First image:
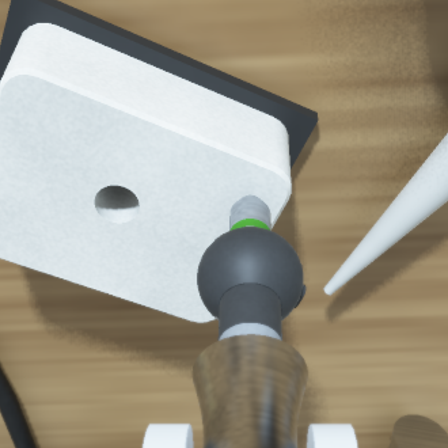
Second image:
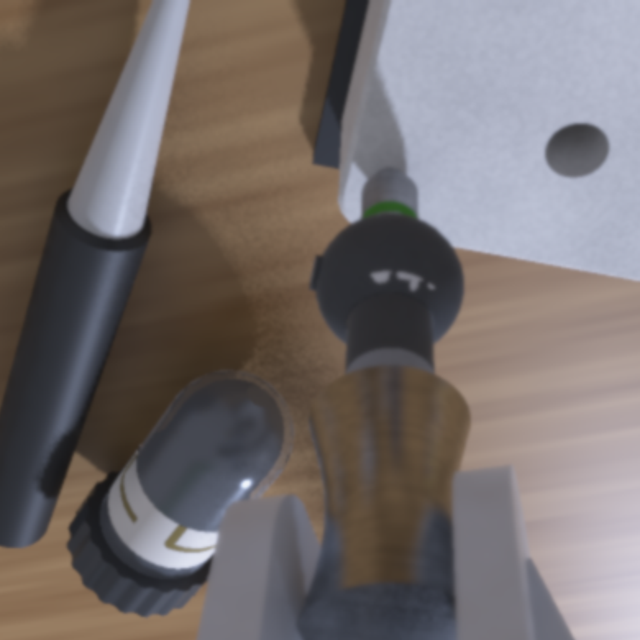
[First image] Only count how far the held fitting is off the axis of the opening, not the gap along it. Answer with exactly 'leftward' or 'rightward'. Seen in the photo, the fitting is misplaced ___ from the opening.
rightward
